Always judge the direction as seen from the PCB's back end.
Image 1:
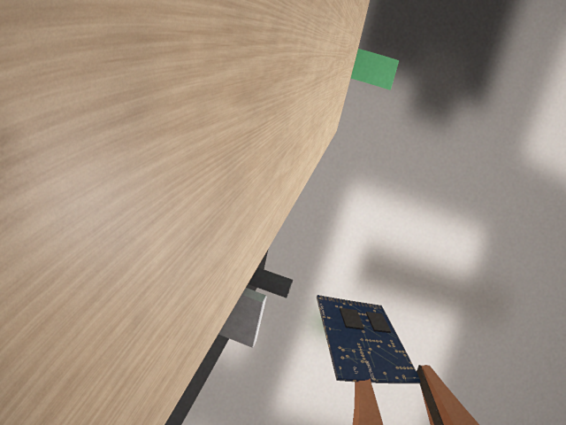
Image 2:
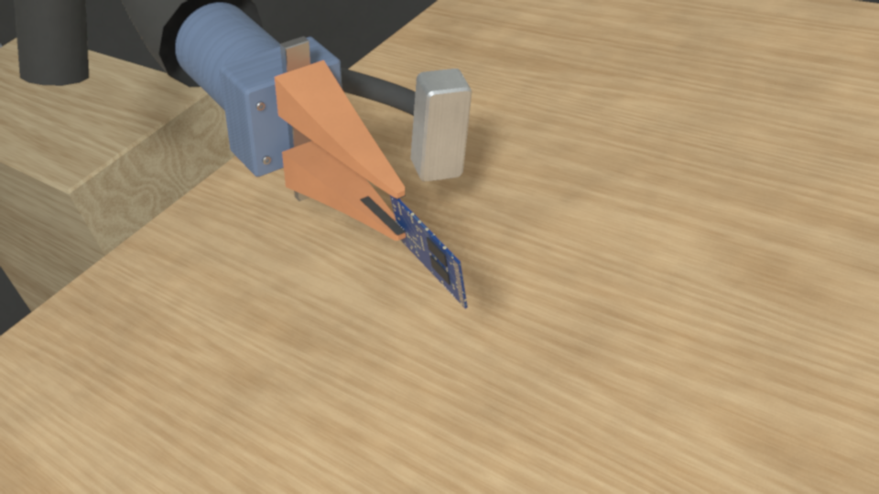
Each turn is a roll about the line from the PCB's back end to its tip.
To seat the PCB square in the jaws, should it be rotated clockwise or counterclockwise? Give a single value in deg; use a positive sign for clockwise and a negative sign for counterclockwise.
-12
